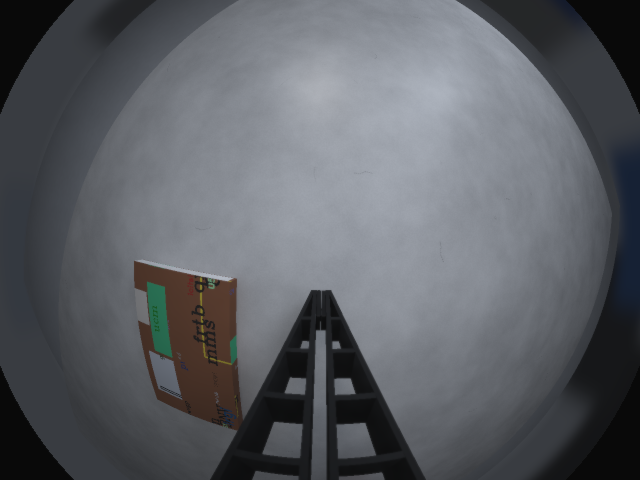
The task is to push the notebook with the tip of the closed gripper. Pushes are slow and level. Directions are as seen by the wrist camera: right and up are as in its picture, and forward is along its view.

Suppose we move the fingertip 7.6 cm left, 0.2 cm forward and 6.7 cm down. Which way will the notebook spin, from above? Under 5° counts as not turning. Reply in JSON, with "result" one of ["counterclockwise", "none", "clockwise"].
{"result": "clockwise"}
